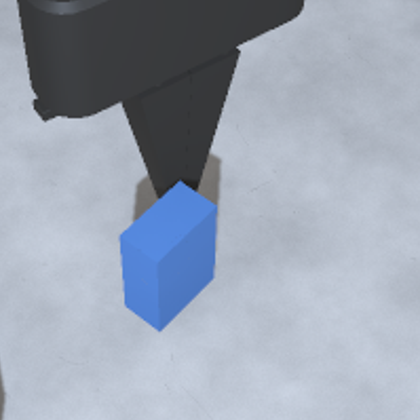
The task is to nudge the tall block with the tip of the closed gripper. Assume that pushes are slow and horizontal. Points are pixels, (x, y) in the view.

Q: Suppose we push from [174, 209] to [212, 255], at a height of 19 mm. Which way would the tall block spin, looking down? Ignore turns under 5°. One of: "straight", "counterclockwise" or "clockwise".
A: clockwise
